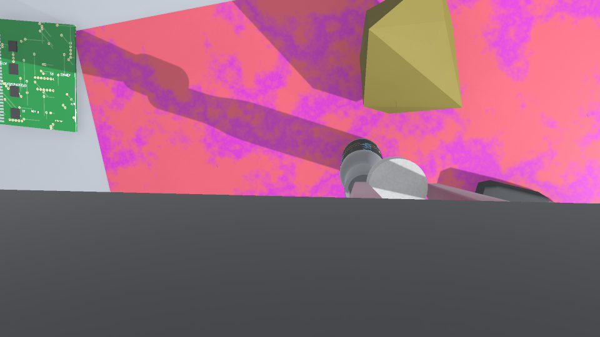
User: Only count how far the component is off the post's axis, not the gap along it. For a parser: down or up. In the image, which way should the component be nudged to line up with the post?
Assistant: down
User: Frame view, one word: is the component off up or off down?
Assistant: up
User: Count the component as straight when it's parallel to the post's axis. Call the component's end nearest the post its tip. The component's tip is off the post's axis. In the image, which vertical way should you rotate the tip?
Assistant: Up
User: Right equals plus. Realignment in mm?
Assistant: -11.6 mm
